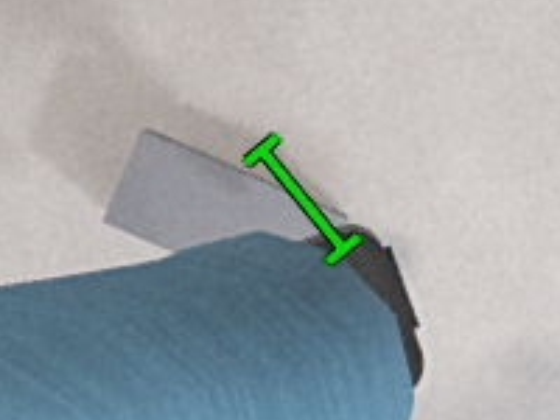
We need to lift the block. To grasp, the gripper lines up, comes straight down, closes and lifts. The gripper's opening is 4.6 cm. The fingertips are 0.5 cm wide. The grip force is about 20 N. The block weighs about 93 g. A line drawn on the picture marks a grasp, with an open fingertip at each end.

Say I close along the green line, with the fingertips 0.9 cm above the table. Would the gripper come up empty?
Yes.
